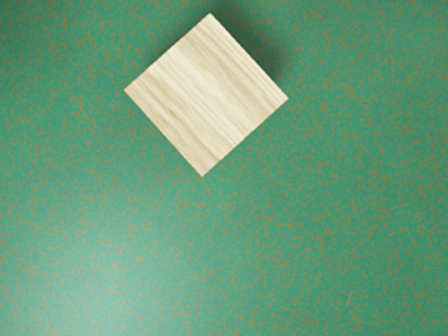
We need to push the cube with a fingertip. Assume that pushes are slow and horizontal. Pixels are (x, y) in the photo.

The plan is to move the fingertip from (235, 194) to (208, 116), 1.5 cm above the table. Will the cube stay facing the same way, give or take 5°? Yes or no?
Yes
